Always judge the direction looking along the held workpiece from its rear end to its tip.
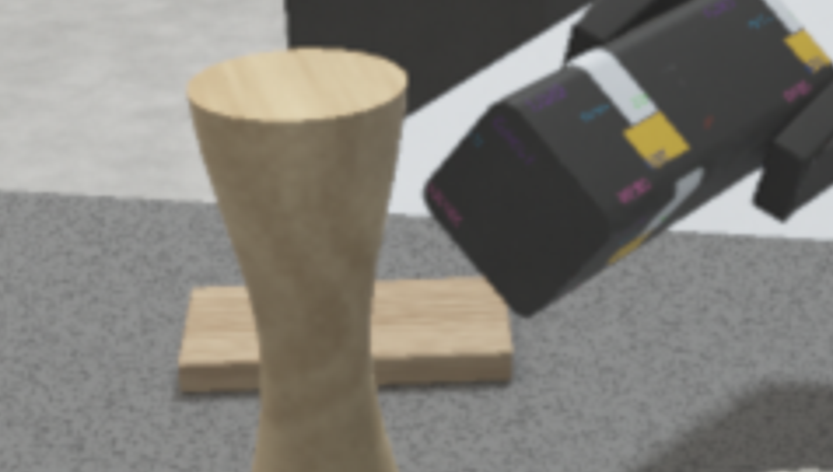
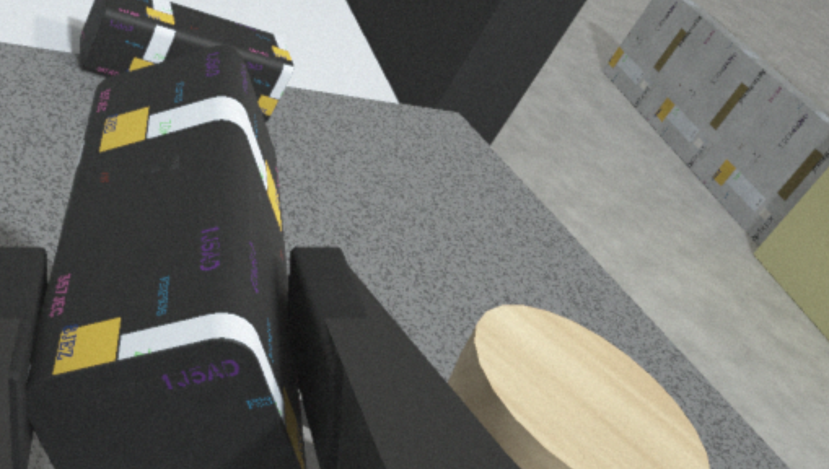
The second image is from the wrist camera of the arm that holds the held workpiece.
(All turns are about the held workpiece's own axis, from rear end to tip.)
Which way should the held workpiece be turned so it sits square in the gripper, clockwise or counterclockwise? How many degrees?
20 degrees clockwise
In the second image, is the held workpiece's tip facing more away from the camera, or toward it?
away
